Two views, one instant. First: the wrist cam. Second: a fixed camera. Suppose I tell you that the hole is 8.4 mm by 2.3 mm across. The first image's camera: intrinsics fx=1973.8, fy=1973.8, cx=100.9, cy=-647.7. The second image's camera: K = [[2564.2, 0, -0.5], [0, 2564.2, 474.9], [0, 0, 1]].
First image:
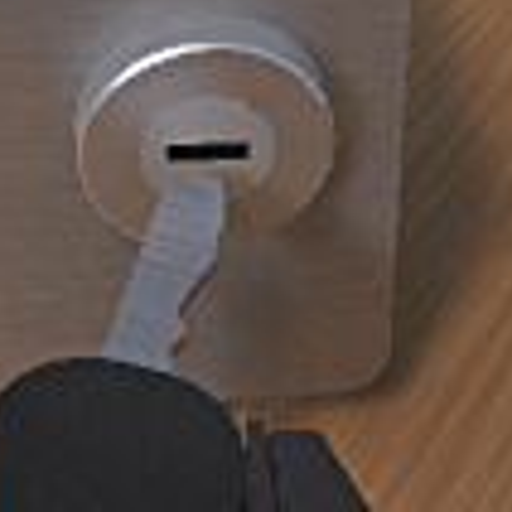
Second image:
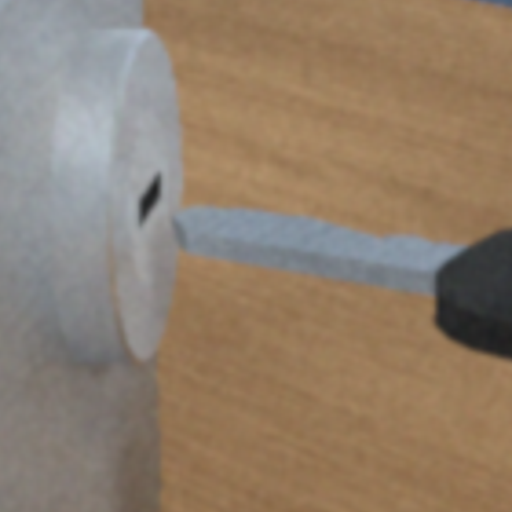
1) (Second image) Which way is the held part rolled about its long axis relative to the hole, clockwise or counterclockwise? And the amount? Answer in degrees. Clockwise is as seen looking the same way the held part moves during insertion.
0 degrees

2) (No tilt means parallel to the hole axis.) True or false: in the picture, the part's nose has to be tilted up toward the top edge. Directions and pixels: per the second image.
False

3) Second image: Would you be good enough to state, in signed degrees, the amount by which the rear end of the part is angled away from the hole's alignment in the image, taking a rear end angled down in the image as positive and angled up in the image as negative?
+7°

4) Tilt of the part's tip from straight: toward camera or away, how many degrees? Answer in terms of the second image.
Away, 20°

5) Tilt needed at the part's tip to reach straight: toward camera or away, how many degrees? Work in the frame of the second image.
Toward, 20°

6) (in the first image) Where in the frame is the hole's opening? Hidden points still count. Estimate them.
[207, 151]

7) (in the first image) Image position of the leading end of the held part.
[209, 184]

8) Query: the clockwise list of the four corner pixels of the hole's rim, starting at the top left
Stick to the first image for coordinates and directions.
[166, 145], [248, 140], [247, 158], [166, 163]

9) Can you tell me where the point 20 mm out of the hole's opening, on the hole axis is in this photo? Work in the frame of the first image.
[232, 307]

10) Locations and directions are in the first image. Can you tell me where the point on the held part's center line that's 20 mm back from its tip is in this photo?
[155, 337]

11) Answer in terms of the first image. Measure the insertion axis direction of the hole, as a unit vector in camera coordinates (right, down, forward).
[-0.07, -0.34, 0.94]

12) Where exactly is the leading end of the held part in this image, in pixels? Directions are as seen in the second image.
[180, 222]

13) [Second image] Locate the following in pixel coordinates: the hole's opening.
[149, 198]

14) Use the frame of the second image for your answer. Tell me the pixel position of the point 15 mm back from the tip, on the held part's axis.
[347, 249]

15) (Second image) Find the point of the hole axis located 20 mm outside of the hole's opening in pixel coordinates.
[402, 203]

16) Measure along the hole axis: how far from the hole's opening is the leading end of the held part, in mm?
2.5 mm

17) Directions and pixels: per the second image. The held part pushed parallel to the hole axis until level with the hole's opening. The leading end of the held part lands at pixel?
[150, 221]

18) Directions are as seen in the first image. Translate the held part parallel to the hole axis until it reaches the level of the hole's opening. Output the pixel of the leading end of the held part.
[206, 166]
